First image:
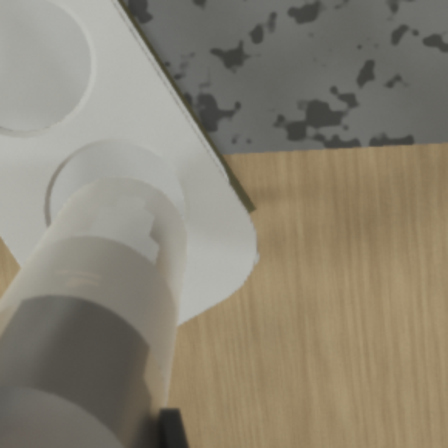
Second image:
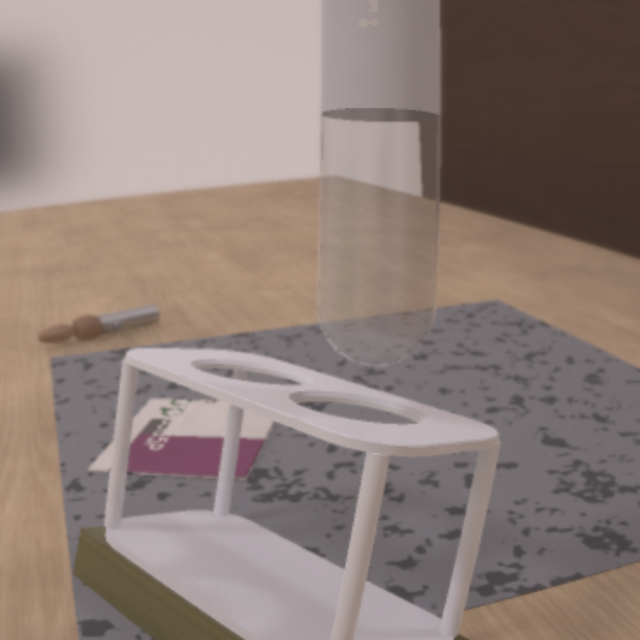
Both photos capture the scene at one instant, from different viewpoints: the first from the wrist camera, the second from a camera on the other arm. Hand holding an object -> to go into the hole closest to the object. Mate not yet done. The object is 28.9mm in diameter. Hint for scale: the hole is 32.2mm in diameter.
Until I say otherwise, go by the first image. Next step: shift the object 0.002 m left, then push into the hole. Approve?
Not yet. Swing the object's tail end 7° right, pivoting on its tip. Then make that move, and slide it straight in.
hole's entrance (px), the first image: [116, 209]
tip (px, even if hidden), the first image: [126, 225]
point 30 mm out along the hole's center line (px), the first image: [117, 245]
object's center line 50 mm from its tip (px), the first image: [98, 298]
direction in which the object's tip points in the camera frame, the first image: [0.22, -0.19, 0.96]
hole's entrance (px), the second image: [358, 406]
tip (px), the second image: [374, 364]
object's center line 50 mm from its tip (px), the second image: [380, 156]
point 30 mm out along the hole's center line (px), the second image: [376, 284]
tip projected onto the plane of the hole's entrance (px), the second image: [367, 408]
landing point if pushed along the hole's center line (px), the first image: [125, 213]
